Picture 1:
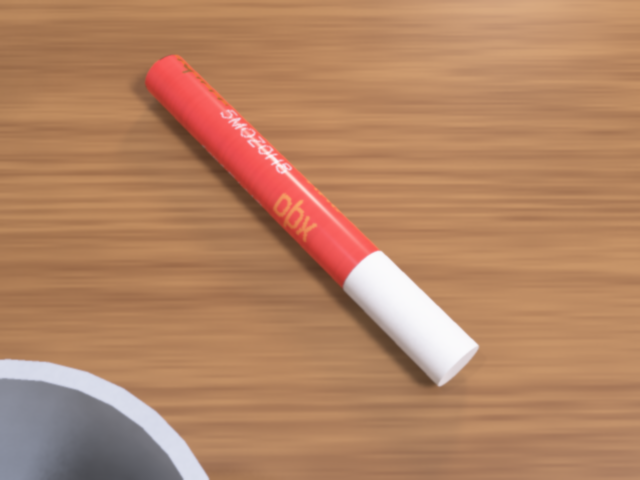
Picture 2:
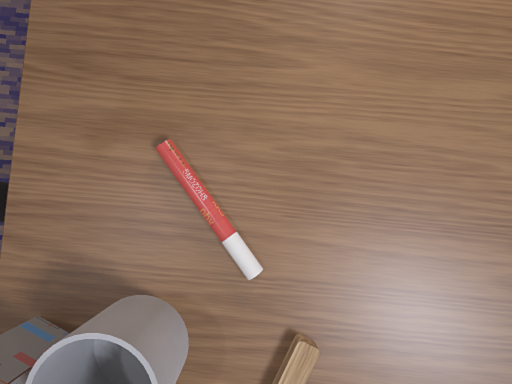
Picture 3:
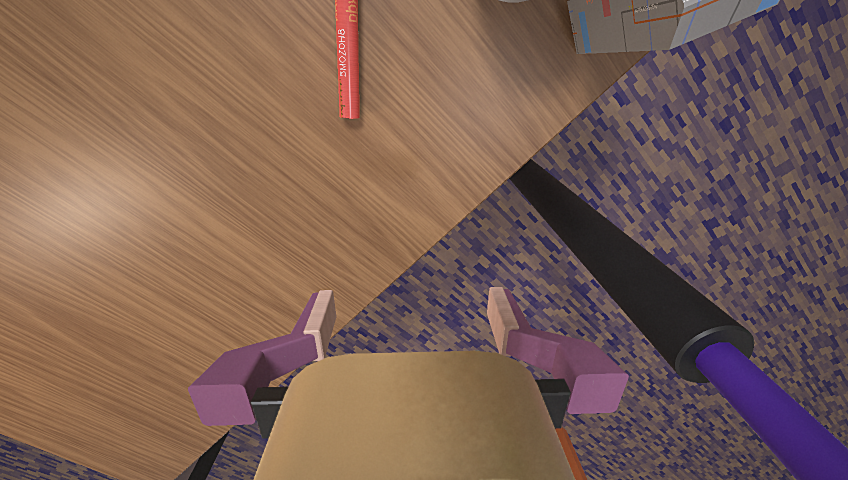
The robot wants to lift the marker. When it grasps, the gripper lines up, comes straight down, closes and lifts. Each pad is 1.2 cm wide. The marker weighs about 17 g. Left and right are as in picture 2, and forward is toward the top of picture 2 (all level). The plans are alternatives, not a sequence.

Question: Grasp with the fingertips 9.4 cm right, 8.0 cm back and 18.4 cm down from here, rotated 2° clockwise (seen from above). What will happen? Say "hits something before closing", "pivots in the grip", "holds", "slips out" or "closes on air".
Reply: holds

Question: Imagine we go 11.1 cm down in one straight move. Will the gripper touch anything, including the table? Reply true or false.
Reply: false

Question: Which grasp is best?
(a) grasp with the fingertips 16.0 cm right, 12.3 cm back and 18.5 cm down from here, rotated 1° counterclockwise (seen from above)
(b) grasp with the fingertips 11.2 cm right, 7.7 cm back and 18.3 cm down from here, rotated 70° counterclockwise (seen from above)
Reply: (a)

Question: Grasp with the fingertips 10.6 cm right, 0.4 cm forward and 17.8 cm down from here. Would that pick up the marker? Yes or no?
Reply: No

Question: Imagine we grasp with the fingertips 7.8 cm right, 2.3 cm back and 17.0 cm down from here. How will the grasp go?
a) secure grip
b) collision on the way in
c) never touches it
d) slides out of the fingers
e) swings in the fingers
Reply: c

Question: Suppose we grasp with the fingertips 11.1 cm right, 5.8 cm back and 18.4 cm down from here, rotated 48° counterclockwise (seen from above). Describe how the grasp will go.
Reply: It's held firmly, and lifts cleanly.

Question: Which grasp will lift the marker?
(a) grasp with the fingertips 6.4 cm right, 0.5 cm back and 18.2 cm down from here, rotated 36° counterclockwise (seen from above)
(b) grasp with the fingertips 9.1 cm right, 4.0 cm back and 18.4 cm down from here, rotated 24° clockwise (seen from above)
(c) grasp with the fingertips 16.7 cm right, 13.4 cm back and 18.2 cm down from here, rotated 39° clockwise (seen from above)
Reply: (b)

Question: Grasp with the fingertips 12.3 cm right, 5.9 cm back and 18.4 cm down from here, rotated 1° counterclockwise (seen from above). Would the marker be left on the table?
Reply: No

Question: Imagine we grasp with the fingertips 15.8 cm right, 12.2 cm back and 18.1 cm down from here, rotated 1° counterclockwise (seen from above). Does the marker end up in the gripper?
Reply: Yes
